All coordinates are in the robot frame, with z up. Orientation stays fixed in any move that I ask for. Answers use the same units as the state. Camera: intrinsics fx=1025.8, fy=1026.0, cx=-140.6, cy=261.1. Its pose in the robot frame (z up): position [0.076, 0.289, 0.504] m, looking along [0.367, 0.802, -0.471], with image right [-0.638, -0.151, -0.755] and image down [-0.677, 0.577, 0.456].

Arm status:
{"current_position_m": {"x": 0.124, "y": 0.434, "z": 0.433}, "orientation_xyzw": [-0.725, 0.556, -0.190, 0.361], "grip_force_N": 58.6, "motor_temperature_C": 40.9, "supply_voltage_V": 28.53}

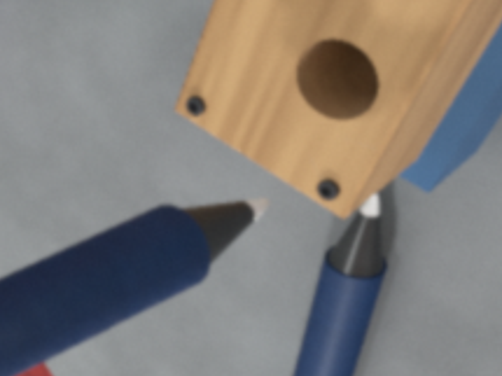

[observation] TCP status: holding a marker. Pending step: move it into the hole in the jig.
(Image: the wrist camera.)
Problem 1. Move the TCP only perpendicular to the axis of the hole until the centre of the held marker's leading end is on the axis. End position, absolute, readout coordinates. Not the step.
{"x": 0.134, "y": 0.427, "z": 0.433}

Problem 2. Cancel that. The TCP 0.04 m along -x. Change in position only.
{"x": -0.040, "y": 0.000, "z": 0.000}
